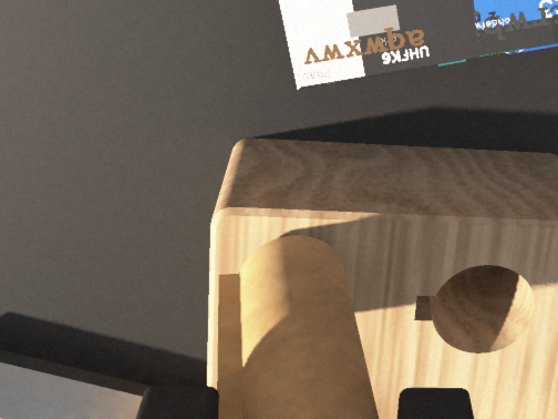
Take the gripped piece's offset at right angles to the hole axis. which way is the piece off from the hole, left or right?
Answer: left
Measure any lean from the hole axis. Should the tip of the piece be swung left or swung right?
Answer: It should be swung right.
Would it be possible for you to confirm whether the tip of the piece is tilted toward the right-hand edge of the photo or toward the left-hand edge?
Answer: It is tilted toward the left-hand edge.
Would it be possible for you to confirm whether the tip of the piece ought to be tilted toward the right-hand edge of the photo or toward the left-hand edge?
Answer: It ought to be tilted toward the right-hand edge.
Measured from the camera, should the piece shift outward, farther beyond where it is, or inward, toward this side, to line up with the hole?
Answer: Outward
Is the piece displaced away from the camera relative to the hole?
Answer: No
